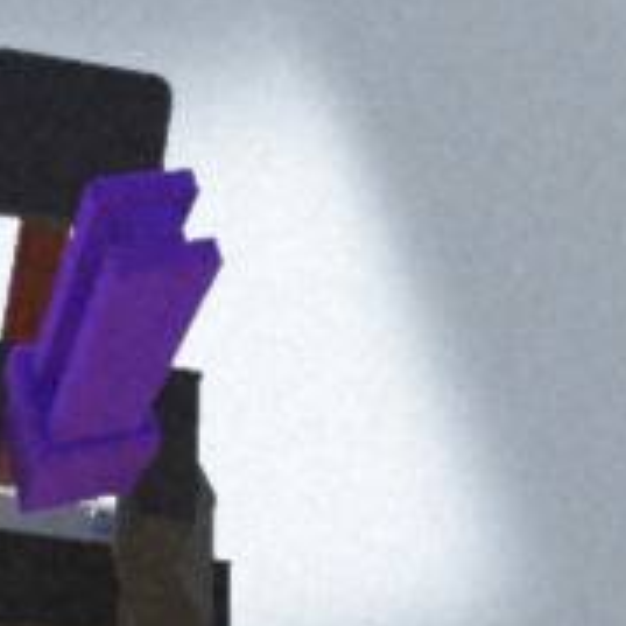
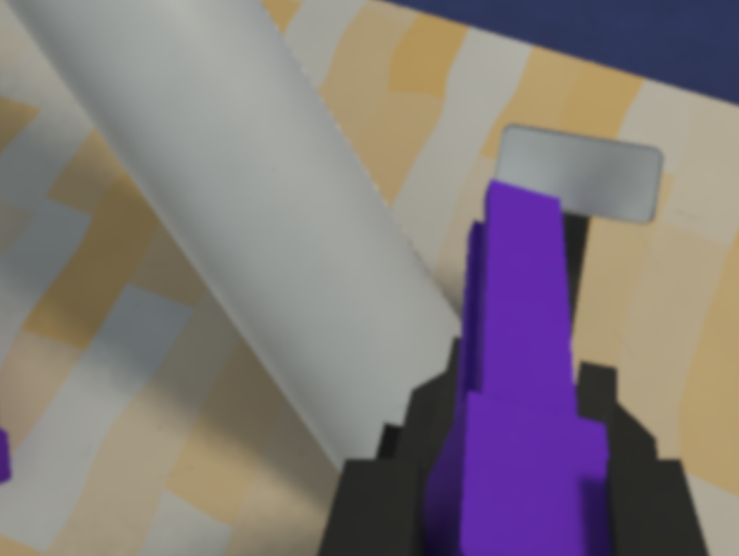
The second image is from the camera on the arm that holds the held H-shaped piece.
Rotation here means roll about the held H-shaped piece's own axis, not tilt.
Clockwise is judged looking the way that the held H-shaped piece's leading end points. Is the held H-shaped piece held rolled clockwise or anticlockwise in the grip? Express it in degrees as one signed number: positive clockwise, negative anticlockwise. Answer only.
19.4
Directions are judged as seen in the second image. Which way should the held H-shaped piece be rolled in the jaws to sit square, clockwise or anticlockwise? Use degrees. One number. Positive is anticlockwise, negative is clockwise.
19.4
